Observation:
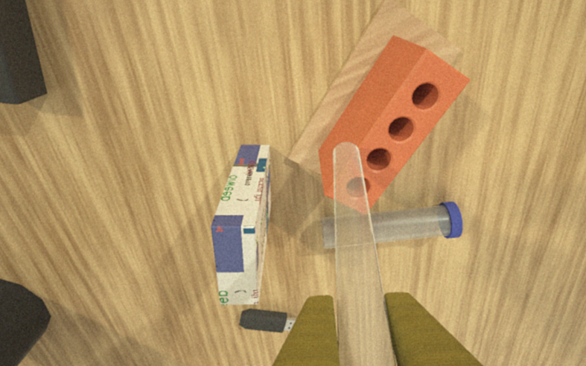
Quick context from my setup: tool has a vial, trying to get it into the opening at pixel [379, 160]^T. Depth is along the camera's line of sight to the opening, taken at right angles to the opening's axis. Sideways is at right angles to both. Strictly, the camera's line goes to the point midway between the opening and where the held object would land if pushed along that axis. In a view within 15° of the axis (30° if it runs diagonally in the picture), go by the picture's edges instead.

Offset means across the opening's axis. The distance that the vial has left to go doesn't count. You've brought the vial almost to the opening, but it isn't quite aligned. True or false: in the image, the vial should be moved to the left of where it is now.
False
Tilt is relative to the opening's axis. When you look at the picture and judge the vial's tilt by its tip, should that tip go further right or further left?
The tip should go further left.
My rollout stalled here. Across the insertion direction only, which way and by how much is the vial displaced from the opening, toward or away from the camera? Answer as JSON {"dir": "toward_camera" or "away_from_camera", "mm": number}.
{"dir": "toward_camera", "mm": 17.2}
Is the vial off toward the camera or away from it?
toward
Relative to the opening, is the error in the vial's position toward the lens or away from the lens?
Toward the lens
